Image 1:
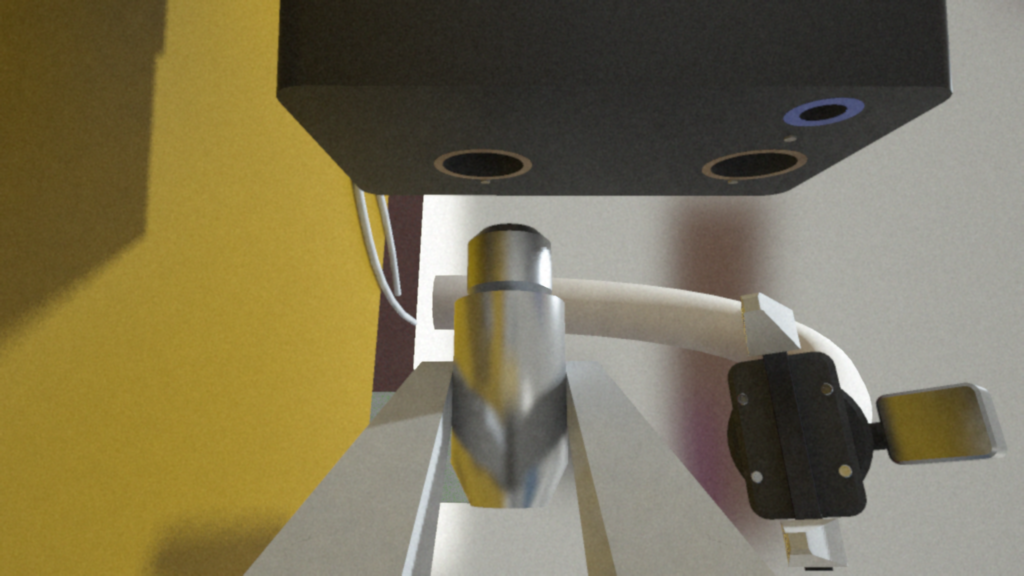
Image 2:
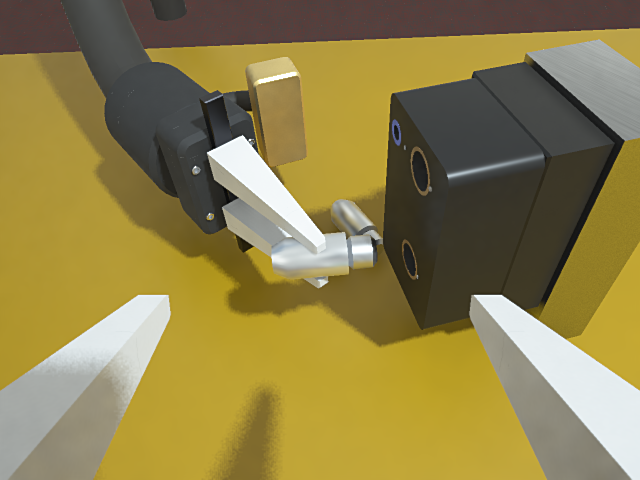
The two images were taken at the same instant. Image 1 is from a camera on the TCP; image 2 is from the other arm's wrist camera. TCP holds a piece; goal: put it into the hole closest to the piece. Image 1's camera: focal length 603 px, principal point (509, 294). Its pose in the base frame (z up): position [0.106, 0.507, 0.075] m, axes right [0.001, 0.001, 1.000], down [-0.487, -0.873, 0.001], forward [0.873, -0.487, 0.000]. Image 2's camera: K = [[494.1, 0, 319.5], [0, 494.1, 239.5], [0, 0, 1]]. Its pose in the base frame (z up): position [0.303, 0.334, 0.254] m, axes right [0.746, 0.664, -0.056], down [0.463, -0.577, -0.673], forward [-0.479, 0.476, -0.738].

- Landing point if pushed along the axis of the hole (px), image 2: (406, 243)
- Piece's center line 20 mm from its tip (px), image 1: (509, 336)

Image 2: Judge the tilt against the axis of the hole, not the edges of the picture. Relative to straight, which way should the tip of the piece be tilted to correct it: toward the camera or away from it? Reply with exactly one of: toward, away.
away
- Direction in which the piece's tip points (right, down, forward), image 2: [1.00, -0.09, 0.01]
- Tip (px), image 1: (509, 234)
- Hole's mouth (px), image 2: (409, 259)
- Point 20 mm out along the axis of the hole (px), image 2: (369, 268)
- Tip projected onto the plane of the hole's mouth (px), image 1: (509, 156)

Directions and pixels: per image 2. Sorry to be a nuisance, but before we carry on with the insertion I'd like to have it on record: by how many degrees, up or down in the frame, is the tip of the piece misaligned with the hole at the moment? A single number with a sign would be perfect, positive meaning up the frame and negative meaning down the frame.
-8°

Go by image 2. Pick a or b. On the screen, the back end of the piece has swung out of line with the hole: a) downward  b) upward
b
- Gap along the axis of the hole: 0.015 m
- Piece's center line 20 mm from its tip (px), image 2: (333, 254)
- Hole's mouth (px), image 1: (483, 165)
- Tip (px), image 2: (375, 250)
